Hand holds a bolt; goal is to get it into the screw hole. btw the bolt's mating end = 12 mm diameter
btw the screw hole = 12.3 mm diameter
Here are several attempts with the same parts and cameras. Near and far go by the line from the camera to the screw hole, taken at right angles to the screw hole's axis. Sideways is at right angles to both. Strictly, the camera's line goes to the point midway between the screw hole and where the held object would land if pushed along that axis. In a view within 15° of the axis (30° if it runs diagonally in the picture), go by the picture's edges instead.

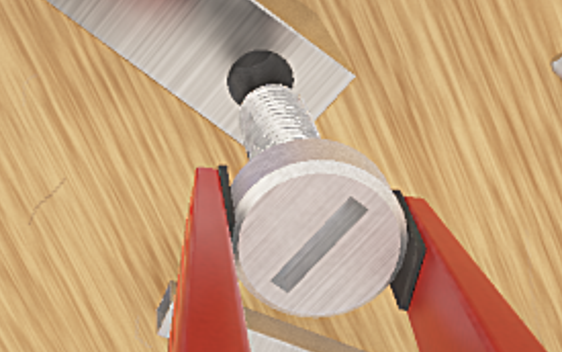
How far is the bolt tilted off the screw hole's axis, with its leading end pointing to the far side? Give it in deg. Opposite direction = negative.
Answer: 0
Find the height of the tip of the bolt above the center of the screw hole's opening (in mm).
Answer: 16.6

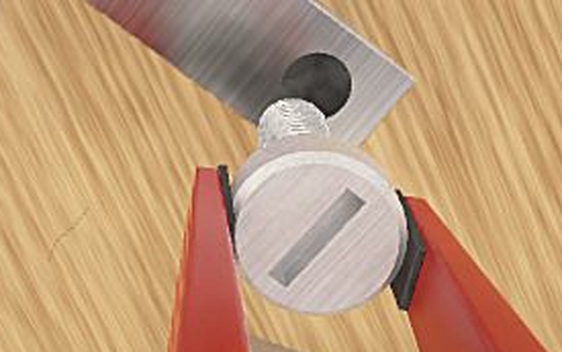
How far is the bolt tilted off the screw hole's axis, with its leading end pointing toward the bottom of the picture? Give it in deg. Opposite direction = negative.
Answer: 1
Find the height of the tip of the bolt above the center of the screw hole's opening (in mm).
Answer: 5.5

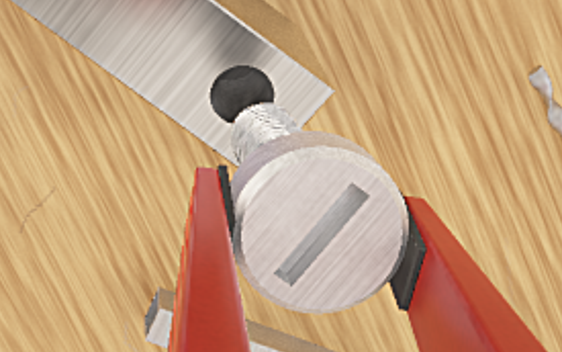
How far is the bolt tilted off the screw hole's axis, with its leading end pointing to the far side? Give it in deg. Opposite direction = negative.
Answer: 6
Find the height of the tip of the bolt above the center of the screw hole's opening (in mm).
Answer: 20.8

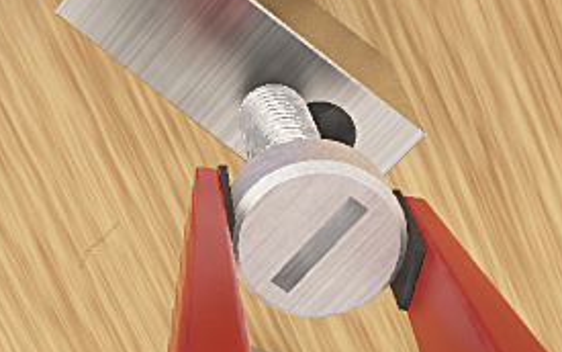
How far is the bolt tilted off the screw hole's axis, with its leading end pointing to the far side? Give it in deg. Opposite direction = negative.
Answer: -2
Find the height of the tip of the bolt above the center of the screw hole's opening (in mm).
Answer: 3.5

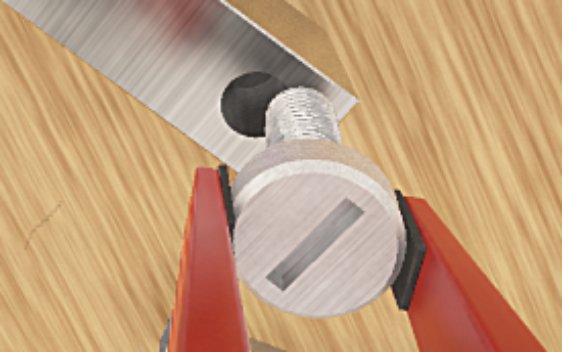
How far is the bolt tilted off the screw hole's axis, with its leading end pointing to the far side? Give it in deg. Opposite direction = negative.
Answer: 2
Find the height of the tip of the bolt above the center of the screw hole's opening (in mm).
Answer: 3.8

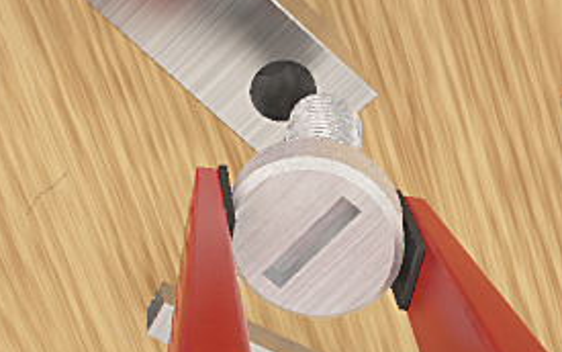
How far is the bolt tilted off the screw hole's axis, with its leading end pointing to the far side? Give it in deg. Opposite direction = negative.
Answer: 7
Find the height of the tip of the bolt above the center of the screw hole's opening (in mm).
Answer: 17.4

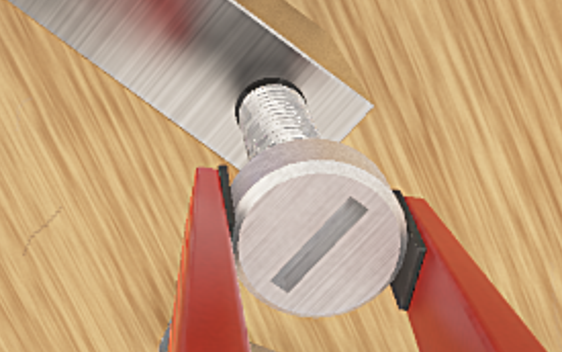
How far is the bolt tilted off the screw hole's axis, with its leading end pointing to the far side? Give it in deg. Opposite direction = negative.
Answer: 0
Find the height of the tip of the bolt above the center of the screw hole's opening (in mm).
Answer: 2.4

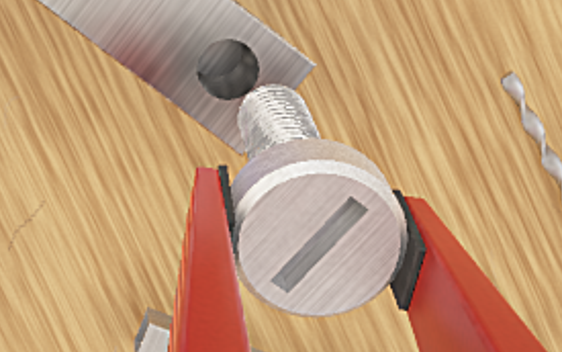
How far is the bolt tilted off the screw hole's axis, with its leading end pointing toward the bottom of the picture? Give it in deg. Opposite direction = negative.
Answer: -10
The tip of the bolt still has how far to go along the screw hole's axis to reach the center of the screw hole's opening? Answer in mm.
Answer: Can't tell exactly when looking along the axis: roughly 25 to 46 mm. A look from the side would help.
